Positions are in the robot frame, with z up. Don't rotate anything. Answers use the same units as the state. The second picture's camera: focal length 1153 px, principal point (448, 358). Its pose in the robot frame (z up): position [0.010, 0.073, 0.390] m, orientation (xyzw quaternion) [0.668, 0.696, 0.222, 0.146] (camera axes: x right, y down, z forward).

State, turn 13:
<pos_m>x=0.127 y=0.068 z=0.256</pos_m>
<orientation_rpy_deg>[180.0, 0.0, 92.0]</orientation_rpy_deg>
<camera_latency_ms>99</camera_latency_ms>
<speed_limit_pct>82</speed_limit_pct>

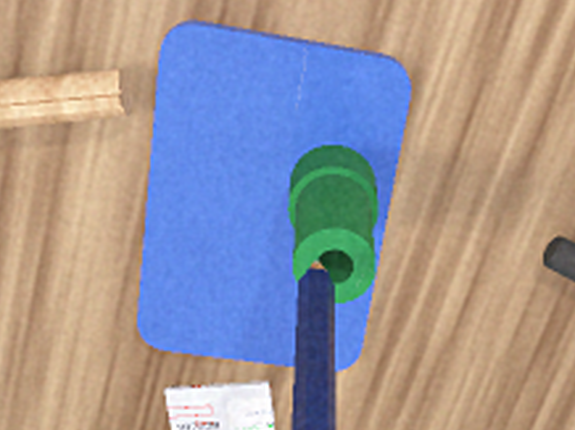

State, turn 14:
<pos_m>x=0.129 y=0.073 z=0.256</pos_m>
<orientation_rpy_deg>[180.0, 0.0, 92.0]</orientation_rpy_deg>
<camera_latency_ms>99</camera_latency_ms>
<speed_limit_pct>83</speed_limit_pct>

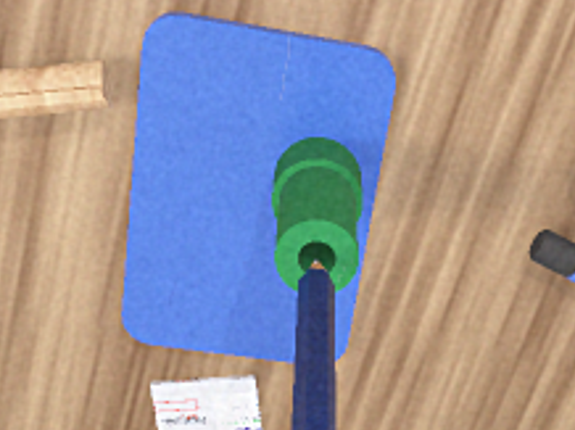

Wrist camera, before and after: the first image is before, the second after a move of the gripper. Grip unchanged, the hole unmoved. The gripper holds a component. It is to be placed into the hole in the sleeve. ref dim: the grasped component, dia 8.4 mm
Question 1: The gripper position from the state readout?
x=0.129 y=0.073 z=0.256
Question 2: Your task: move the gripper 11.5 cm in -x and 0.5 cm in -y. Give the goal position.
x=0.014 y=0.068 z=0.256
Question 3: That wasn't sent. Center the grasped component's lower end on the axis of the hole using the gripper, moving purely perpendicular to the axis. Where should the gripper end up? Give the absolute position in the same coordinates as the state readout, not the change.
x=0.129 y=0.073 z=0.256
